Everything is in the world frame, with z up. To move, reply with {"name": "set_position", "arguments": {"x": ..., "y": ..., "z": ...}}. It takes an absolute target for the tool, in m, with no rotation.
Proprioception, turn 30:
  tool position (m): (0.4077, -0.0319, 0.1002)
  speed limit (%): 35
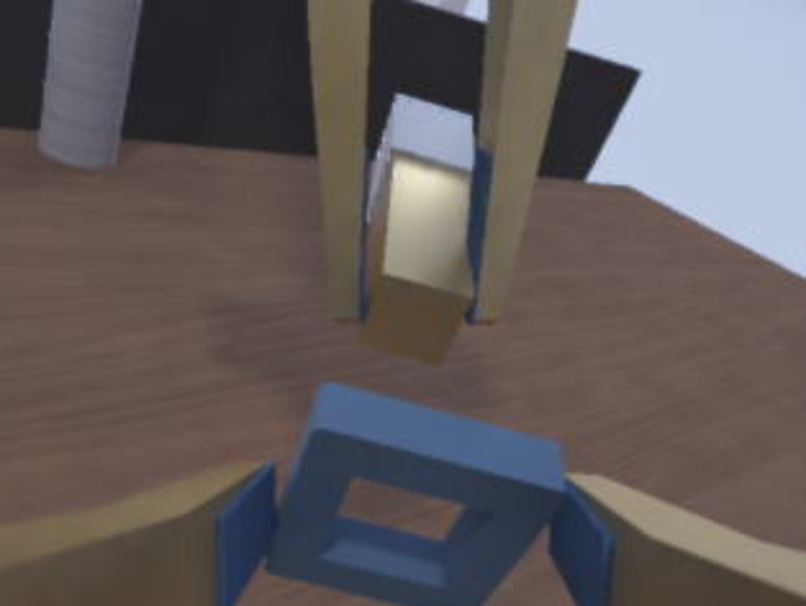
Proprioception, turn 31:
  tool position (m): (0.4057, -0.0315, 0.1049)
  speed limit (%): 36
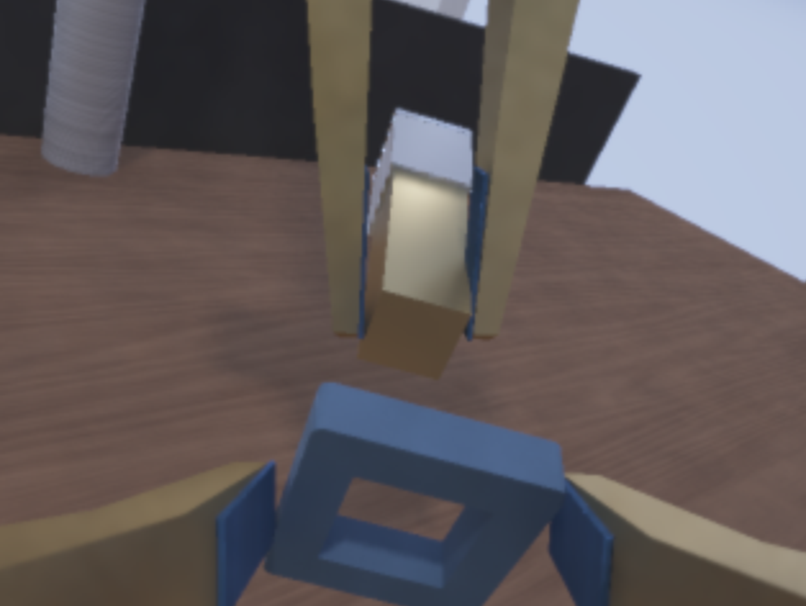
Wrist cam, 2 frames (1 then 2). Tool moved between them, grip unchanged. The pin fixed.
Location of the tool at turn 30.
(0.4077, -0.0319, 0.1002)
